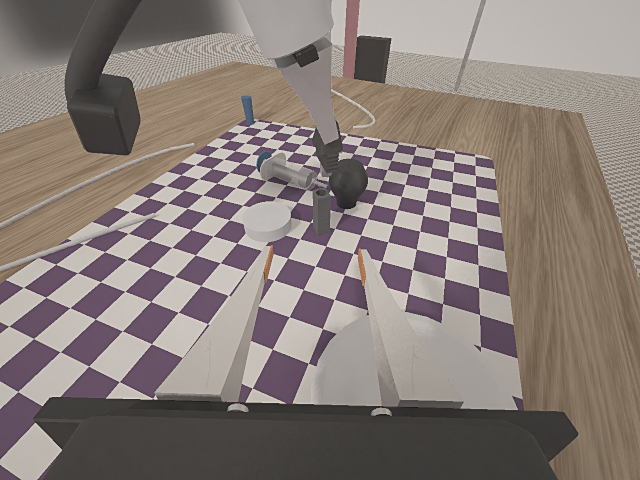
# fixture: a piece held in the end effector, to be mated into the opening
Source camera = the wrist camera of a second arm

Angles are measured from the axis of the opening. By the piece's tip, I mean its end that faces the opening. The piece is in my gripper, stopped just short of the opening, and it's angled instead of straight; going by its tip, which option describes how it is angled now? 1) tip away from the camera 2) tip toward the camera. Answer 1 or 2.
1

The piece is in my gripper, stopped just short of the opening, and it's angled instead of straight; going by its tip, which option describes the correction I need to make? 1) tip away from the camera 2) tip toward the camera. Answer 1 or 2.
2

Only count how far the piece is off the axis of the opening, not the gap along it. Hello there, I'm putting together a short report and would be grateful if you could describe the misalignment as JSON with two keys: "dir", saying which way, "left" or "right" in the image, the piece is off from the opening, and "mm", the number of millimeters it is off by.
{"dir": "right", "mm": 3.5}

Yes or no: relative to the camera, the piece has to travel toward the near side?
Yes

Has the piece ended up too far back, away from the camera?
Yes

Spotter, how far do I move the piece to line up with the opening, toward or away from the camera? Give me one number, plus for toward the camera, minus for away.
+7.0 mm
